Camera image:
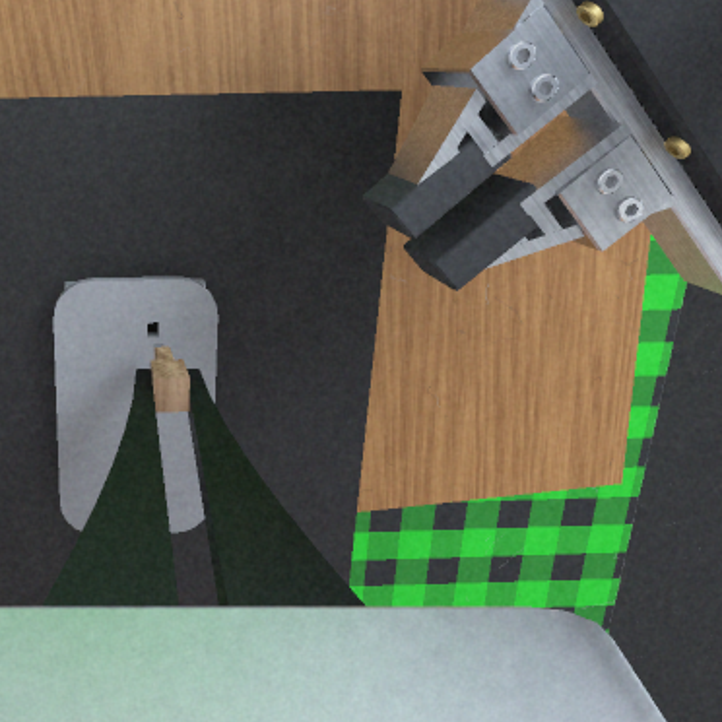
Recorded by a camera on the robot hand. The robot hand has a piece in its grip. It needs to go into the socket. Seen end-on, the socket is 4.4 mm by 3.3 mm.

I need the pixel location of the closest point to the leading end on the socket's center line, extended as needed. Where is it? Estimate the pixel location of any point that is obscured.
(156, 340)

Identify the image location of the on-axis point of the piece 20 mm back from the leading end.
(165, 373)

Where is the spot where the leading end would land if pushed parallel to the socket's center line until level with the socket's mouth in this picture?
(155, 338)

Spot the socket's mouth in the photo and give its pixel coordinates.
(153, 329)

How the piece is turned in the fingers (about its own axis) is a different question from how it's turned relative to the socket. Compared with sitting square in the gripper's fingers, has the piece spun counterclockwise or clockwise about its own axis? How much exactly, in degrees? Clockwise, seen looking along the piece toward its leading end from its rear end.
Can't tell exactly from this view: somewhere between 7.0° clockwise and 30.0° counterclockwise. I'd look again from closer, or from another side.

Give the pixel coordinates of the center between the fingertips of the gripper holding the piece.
(166, 374)

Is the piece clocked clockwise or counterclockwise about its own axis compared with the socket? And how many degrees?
Unclear from this view: somewhere between 24.0° clockwise and 13.0° counterclockwise. A closer look or another angle would help.

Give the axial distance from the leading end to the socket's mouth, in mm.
11.0

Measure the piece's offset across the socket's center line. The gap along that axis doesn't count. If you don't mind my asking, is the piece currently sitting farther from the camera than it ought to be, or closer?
farther

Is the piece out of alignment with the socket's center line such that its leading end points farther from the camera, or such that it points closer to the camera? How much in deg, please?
0.0°
